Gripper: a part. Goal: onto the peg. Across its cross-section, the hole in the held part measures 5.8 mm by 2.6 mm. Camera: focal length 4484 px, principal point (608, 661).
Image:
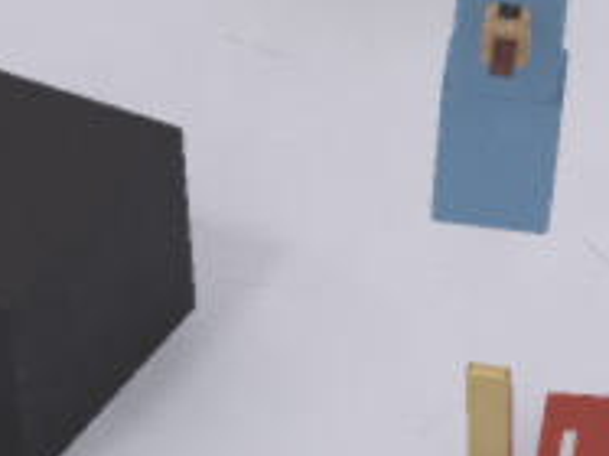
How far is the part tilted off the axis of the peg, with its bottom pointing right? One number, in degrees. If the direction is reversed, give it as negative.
-5.1

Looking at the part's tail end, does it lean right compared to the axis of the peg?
yes

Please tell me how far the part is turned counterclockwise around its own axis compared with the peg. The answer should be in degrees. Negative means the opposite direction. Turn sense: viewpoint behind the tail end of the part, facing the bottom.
8.7

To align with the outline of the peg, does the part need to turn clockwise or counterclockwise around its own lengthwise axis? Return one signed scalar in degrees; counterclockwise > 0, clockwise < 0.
-8.7

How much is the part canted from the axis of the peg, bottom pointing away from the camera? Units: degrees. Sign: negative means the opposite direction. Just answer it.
1.2

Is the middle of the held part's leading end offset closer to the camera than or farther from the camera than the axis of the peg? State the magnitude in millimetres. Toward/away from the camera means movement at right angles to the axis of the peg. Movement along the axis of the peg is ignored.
4.3 mm closer

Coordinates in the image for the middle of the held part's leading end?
(492, 201)

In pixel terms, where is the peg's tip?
(488, 367)

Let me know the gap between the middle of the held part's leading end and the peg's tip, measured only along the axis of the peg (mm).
29.3

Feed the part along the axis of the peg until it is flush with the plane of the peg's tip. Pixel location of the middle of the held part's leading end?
(496, 389)

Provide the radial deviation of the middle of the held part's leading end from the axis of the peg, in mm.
4.4
